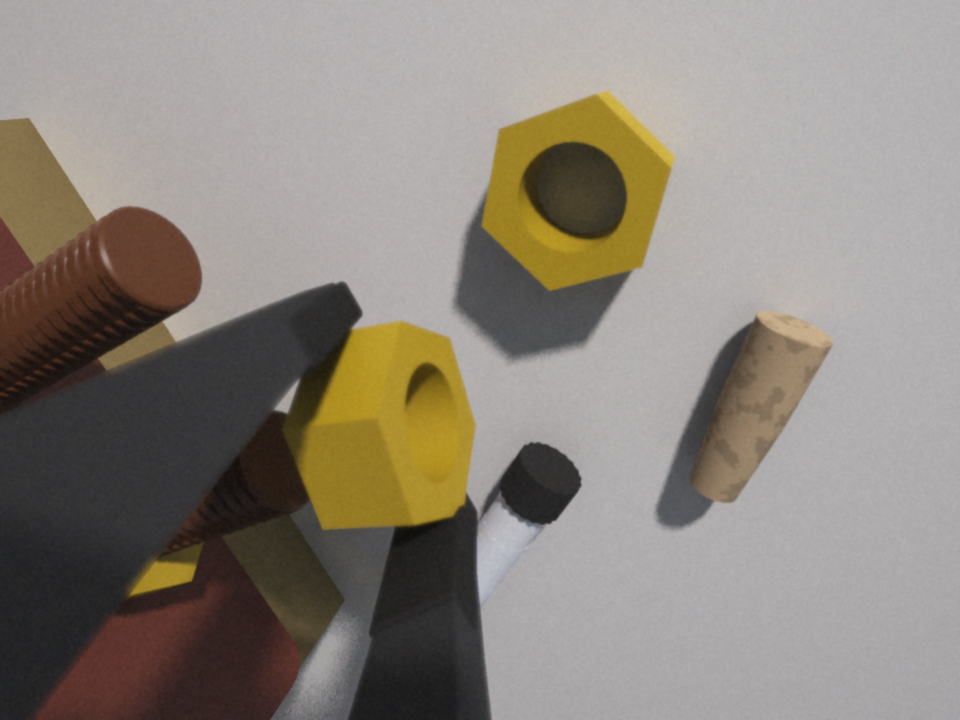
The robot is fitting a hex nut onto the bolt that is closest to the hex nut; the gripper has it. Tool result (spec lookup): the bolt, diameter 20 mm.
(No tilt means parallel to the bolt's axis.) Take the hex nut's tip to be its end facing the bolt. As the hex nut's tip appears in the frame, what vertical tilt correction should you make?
Tip tilted down

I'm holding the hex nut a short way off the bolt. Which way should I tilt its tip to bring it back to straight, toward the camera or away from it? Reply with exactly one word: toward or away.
away

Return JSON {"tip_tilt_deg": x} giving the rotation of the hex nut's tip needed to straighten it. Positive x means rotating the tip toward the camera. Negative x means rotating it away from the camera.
{"tip_tilt_deg": -4}

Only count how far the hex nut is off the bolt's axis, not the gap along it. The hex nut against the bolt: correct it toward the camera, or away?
toward the camera

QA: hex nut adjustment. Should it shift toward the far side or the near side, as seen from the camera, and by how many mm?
Near side, 2 mm
